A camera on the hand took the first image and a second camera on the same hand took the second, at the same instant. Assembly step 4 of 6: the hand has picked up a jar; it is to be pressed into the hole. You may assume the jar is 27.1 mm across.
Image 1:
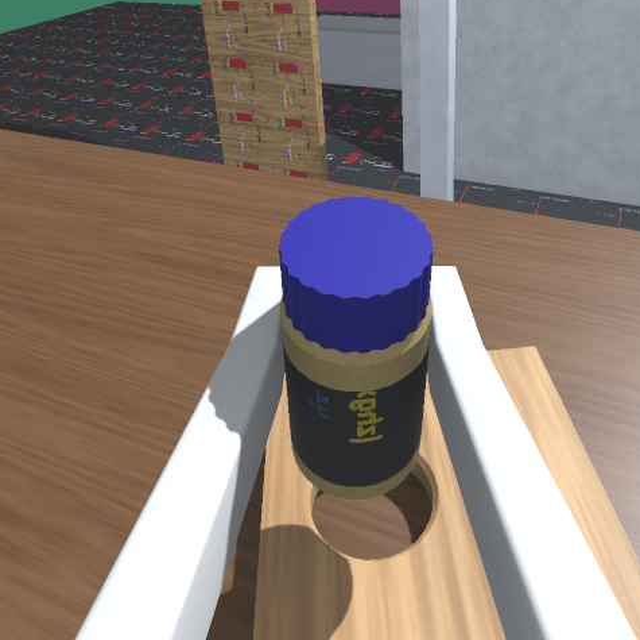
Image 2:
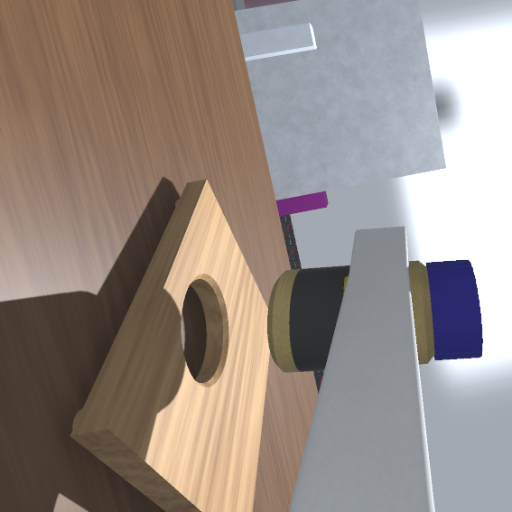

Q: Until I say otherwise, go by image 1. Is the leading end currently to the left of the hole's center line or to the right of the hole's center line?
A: Left
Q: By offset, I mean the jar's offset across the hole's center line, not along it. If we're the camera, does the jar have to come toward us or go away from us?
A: away from us
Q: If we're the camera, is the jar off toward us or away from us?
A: toward us
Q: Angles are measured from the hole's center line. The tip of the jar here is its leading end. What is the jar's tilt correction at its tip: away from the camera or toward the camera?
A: The tip needs 7° toward the camera.
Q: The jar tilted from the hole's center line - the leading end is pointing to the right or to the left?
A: Left
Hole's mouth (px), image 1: (371, 492)
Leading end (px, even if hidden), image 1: (356, 439)
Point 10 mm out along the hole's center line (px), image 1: (369, 462)
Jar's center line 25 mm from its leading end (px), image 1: (356, 359)
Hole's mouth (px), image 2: (207, 327)
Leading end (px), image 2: (281, 319)
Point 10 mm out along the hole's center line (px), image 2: (242, 321)
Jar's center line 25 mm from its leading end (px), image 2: (369, 313)
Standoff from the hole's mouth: 22.7 mm
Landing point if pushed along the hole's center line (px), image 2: (200, 336)
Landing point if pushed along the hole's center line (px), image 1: (360, 512)
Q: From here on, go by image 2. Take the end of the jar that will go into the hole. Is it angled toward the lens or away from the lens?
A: Away from the lens
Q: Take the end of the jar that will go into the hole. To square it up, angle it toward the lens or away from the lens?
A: Toward the lens
